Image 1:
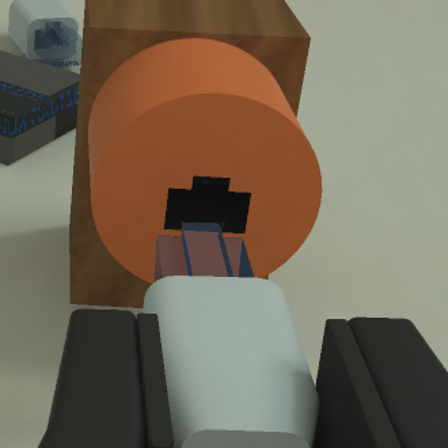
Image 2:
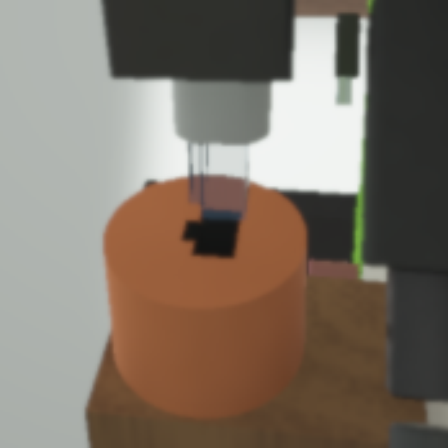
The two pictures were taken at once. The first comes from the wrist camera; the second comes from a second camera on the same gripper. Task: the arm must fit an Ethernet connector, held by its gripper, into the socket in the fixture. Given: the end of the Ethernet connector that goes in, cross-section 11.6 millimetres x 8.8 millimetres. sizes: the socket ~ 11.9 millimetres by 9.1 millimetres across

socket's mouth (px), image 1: (207, 211)
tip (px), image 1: (197, 256)
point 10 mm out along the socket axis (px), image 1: (216, 247)
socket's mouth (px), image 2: (217, 232)
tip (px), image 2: (226, 196)
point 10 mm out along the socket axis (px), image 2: (215, 182)
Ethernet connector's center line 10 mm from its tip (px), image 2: (225, 142)
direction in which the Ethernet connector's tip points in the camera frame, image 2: [0.04, 0.90, 0.43]
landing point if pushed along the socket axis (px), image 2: (228, 243)
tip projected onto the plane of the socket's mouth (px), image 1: (189, 222)
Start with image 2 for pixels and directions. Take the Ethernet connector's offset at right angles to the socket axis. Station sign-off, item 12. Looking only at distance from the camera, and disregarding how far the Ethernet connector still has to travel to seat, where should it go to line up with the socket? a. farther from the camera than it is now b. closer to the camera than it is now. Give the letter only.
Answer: a
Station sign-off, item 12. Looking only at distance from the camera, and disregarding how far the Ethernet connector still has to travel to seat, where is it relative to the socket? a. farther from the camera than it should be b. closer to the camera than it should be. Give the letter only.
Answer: b
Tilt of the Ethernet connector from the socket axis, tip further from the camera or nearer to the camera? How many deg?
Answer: 1 degree further
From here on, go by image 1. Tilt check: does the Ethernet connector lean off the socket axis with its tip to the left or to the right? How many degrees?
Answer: 1 degree right
